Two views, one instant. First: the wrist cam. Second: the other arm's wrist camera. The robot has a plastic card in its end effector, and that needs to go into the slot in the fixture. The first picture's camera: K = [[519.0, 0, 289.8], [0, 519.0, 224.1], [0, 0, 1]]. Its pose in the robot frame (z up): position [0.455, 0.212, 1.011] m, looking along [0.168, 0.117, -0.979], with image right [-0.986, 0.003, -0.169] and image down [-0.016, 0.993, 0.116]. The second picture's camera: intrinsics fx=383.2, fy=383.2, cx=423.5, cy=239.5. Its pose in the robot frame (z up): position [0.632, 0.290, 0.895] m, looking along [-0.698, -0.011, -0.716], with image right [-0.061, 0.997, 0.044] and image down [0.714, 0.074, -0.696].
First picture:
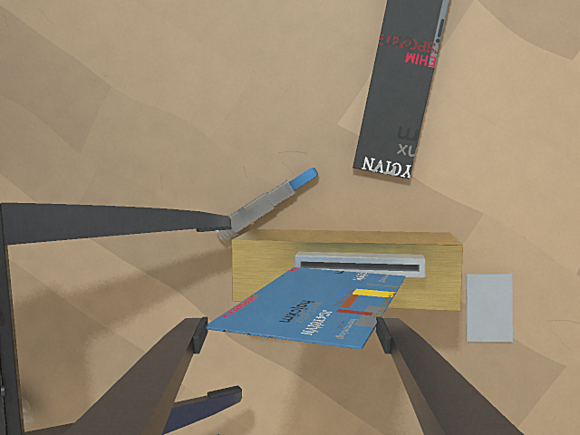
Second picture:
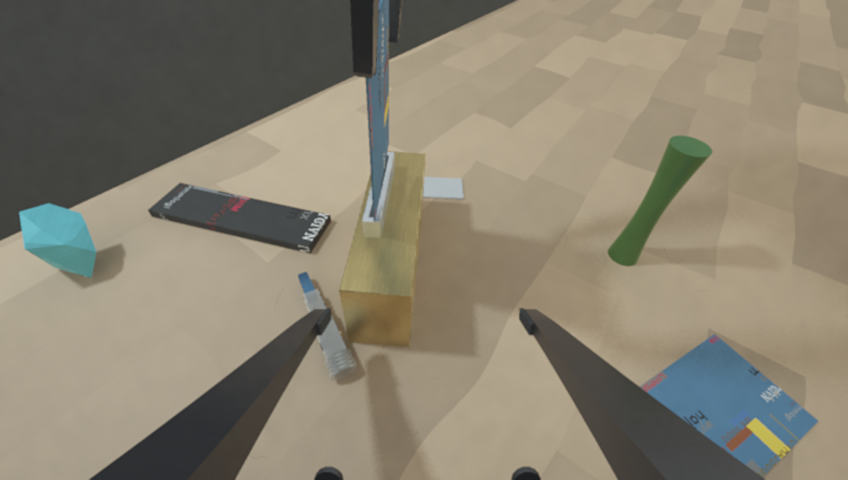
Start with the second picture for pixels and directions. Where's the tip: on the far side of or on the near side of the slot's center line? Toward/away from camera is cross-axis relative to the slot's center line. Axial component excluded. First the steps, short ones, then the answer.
Tip at (381, 180), slot at (380, 182)
Gap along the axis ≈ 5.4 mm
Pushed straight in, it lands at (382, 188)
Its miss has a component of 5.9 px to the near side
Scale that way ≈ 1.14 px/mm
Offset = 5.9 / 1.14 = 5.2 mm
=> Near side
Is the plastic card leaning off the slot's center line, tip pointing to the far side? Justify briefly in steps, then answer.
If it were straight, the plastic card would be seen about 53° from end-on
It's seen about 41° from end-on
Its back end leans 53 - 41 = 12° to the near side, so its tip points to the far side
=> Yes
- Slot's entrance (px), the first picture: (358, 266)
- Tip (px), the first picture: (347, 272)
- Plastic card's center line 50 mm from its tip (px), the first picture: (313, 303)
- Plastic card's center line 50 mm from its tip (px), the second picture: (379, 101)
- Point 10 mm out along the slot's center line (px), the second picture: (379, 167)
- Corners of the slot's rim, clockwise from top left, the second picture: (383, 153), (389, 154), (375, 217), (368, 217)
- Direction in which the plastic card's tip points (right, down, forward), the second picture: [-0.08, 0.54, 0.84]
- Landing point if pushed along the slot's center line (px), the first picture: (348, 269)
